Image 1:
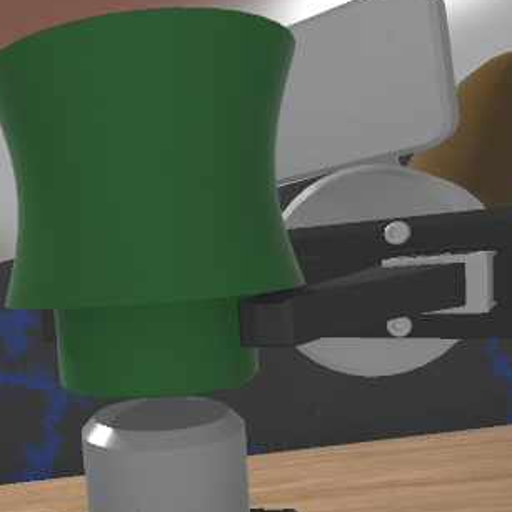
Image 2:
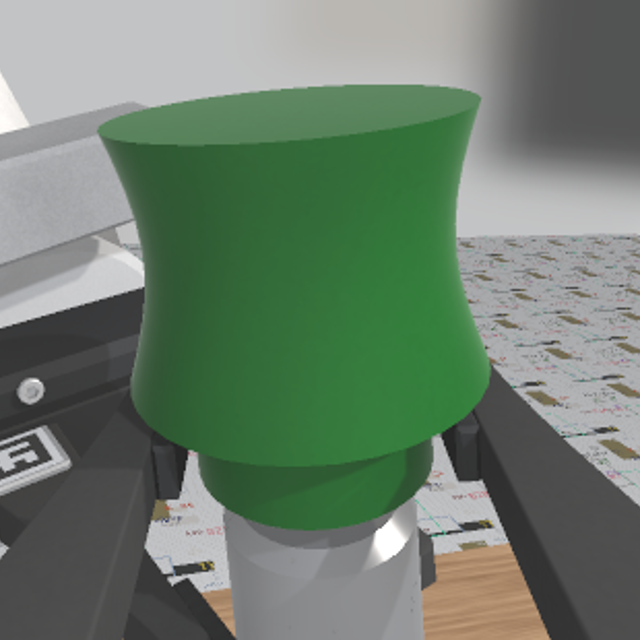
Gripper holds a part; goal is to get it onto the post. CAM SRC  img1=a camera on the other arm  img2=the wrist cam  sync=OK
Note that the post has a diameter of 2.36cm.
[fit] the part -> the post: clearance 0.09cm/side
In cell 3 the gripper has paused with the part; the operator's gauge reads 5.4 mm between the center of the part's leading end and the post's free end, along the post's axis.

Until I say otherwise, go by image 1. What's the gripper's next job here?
It's lined up and straight, so push it straight on.
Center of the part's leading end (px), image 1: (158, 375)
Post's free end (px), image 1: (160, 411)
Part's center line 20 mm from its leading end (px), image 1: (148, 236)
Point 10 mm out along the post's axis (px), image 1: (155, 344)
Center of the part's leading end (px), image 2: (314, 451)
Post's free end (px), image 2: (317, 491)
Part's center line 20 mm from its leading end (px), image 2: (301, 295)
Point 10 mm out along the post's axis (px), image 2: (311, 416)
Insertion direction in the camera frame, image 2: [0.09, 0.98, 0.18]
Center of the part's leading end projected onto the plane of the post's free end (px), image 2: (317, 491)
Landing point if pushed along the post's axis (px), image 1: (160, 411)
